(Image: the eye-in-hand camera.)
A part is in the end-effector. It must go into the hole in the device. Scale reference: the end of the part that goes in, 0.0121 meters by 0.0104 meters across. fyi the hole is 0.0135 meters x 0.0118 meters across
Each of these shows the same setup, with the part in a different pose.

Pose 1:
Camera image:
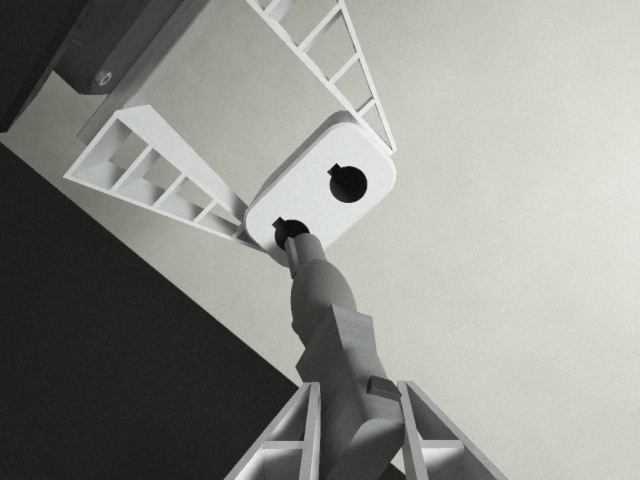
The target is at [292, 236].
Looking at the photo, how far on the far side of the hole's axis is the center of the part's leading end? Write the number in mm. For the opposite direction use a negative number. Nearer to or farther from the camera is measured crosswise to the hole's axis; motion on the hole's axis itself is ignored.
1.9
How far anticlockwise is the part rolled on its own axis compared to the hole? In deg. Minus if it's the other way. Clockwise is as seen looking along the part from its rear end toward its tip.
19.3
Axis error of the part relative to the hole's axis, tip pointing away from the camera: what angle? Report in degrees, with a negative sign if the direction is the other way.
-1.1

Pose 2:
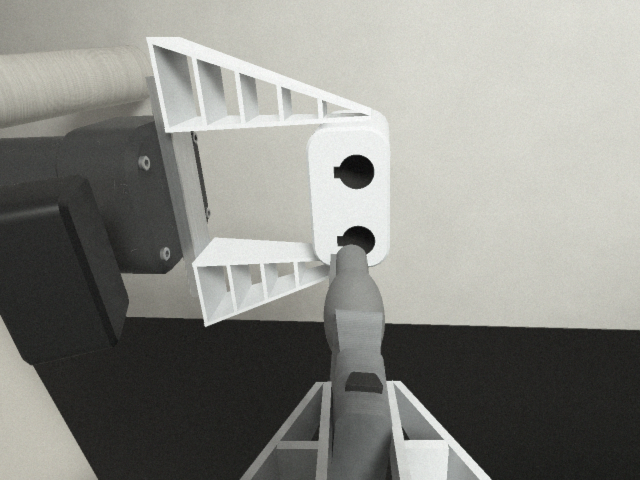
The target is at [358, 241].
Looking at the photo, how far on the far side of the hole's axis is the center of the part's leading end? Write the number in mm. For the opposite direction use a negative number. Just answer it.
1.4
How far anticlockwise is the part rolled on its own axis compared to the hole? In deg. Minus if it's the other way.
-6.3
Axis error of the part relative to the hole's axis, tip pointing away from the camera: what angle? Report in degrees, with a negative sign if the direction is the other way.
3.3

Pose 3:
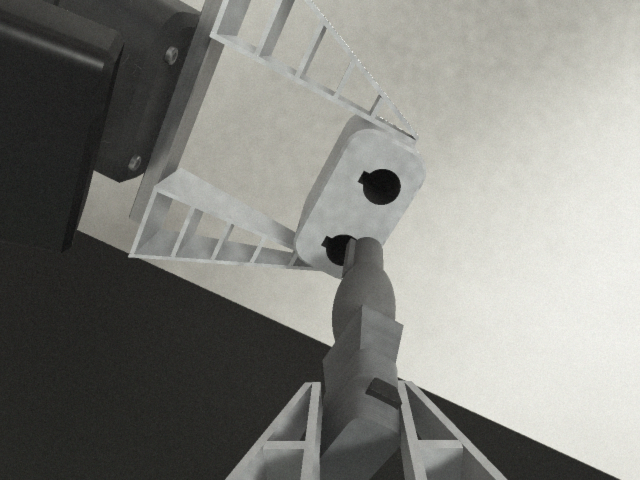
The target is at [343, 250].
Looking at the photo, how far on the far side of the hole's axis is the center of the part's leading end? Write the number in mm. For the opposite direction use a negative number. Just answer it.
-0.9
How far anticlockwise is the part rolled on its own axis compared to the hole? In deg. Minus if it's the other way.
-0.8
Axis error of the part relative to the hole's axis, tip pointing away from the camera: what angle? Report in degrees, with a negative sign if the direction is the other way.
-0.5

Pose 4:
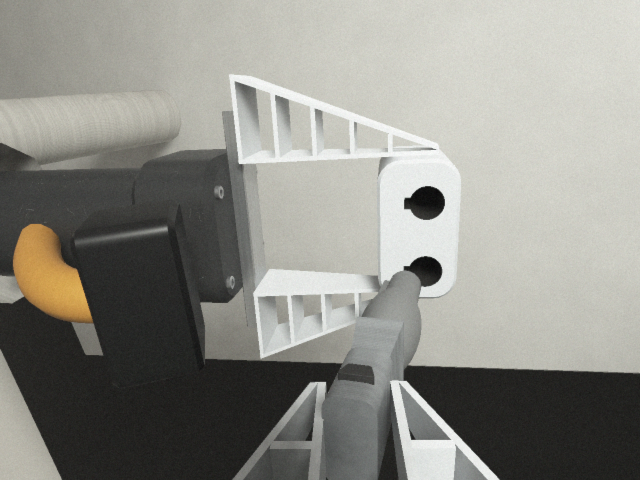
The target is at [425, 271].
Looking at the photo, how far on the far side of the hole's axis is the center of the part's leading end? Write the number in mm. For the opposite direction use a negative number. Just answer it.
-1.7
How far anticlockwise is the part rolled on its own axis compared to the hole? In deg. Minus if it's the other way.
0.0
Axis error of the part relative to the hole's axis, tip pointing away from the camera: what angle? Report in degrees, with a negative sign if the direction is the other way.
6.2

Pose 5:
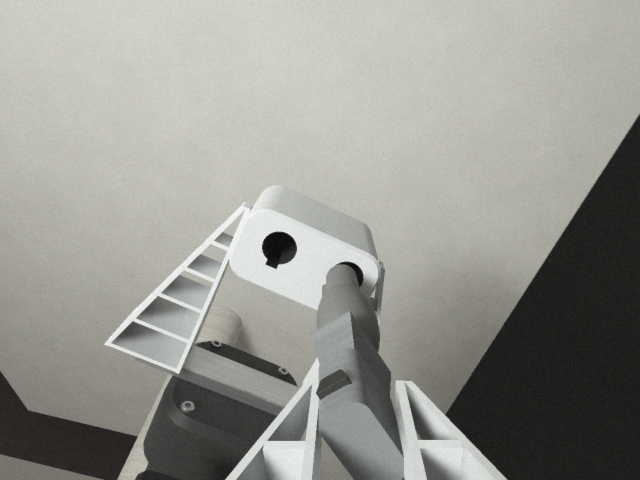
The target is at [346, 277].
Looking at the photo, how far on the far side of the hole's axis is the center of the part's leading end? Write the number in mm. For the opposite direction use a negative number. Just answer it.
-1.0
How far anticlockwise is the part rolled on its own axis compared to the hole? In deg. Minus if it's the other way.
-32.7
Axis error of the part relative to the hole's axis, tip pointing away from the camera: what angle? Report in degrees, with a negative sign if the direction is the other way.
3.5

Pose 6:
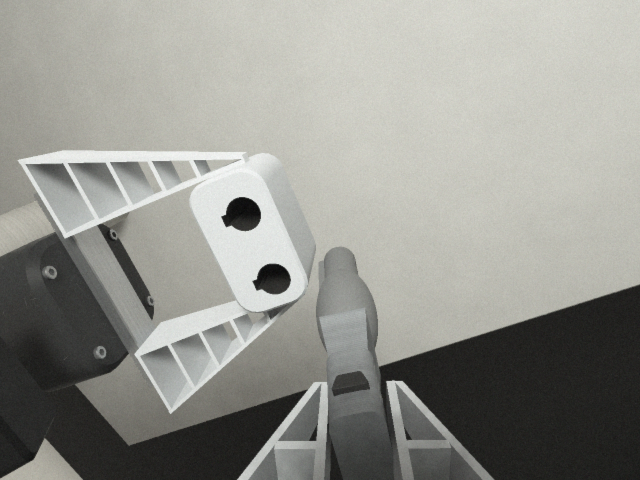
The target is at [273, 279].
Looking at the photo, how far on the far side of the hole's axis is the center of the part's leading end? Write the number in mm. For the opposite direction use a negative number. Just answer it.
-13.9
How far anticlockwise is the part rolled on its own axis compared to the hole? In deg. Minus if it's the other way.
-9.0
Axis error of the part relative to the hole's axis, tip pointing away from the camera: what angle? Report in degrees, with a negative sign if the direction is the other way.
-1.3

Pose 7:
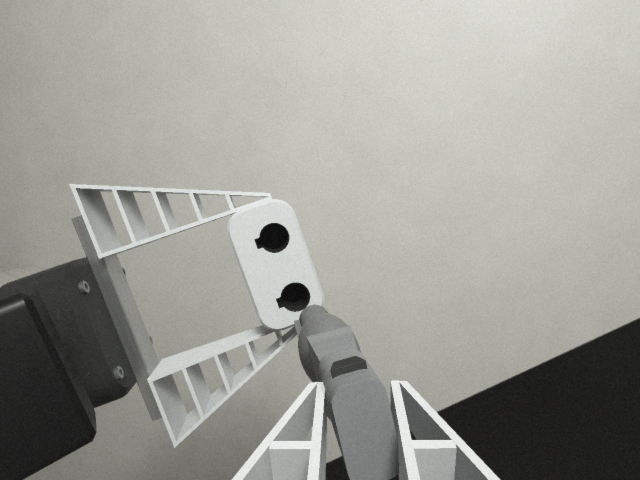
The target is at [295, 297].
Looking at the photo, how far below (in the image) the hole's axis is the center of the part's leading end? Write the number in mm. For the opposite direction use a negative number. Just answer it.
2.9
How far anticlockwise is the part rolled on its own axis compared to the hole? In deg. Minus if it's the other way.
-6.0
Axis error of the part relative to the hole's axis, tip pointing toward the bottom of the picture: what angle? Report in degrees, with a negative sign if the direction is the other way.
0.0

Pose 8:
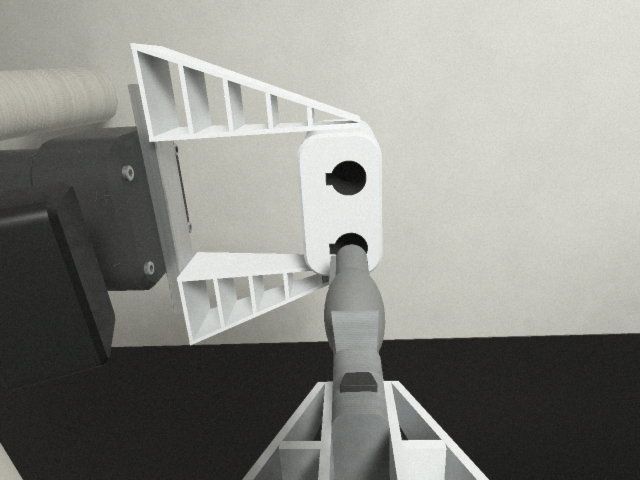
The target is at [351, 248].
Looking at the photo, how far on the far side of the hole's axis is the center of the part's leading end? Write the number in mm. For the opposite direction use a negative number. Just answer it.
0.0
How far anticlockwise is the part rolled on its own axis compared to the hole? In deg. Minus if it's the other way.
0.0
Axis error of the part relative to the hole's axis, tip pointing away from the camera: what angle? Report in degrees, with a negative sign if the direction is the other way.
0.0
